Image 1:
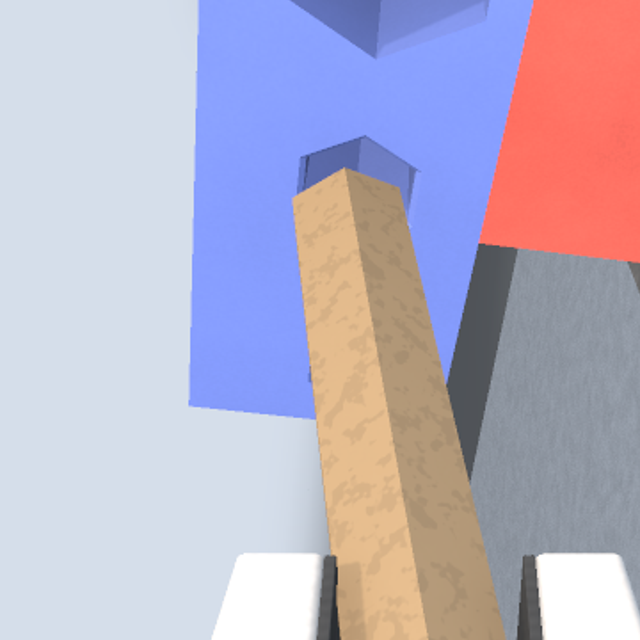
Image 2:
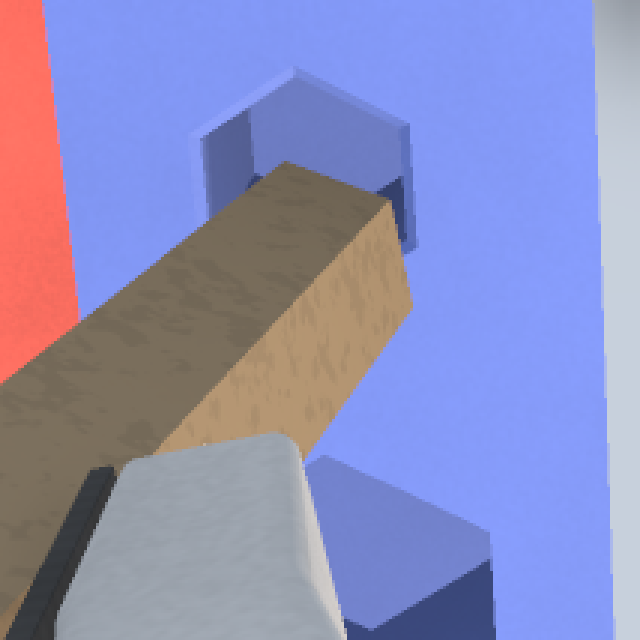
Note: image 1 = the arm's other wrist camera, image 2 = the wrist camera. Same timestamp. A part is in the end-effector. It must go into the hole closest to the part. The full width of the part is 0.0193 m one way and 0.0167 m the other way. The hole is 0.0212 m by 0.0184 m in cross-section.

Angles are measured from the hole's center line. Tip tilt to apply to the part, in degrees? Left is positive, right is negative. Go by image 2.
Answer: +10°
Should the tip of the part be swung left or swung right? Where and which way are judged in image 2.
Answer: It should be swung left.
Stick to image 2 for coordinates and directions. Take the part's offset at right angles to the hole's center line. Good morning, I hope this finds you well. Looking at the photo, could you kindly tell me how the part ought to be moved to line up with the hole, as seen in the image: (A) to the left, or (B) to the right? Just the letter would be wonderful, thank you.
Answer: A
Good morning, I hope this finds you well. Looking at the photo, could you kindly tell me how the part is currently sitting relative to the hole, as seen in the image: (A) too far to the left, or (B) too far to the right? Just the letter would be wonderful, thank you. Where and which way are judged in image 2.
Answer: B
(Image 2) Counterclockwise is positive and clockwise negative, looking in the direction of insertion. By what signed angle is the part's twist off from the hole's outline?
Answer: +9°
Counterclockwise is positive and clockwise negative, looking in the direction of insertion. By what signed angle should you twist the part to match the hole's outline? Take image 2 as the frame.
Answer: -9°
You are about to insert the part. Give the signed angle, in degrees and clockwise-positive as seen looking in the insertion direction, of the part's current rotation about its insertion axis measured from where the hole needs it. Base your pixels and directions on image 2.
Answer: -9°
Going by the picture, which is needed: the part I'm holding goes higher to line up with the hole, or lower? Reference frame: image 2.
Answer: higher
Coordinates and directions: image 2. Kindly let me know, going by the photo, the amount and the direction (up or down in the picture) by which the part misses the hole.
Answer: Down, 4.1 mm
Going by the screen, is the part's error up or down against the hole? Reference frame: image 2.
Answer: The error is down on the screen.
